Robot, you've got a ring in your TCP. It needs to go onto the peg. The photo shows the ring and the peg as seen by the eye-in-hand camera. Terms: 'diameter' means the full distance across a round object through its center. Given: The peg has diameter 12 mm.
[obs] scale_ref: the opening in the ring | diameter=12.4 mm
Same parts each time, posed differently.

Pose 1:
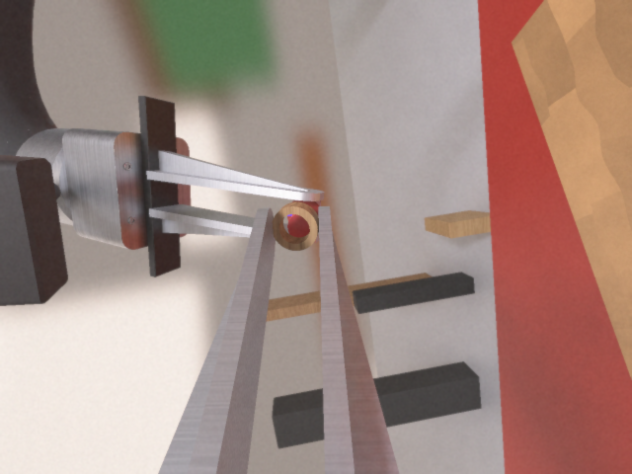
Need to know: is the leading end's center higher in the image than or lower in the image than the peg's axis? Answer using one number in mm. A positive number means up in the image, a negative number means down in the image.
3.1
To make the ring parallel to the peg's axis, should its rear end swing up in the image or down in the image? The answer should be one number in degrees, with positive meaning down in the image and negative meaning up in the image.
-9
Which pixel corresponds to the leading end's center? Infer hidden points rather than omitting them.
(297, 223)

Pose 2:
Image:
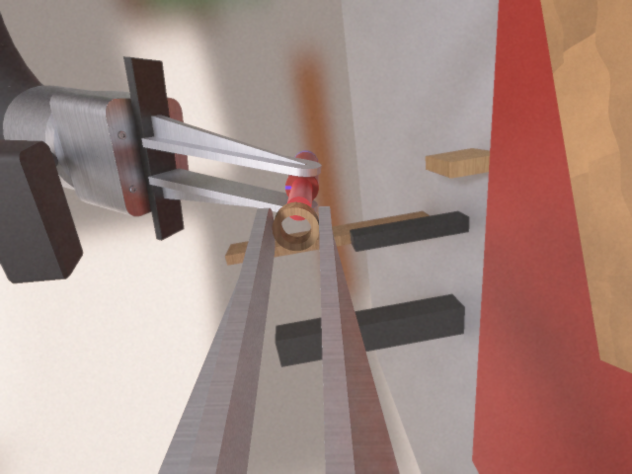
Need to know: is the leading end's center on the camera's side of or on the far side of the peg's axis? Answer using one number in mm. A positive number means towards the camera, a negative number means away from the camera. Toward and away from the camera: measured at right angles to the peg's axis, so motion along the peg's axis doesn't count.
0.0
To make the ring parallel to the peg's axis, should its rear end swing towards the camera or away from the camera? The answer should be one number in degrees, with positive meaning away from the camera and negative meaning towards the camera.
0
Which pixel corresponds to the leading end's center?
(296, 223)

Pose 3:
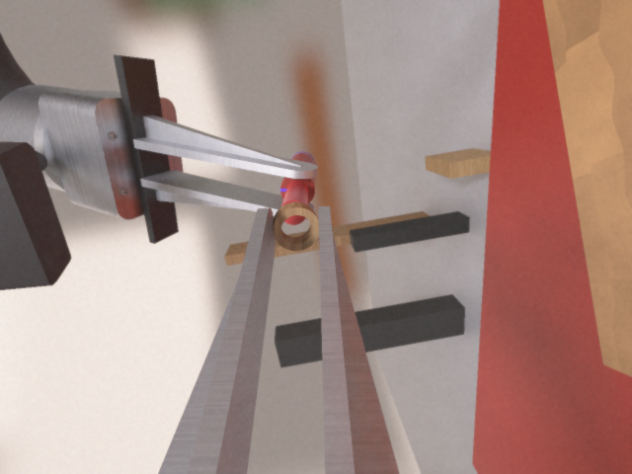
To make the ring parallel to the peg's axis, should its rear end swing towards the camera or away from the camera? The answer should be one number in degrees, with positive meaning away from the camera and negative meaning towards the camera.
2
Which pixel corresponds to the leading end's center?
(295, 223)
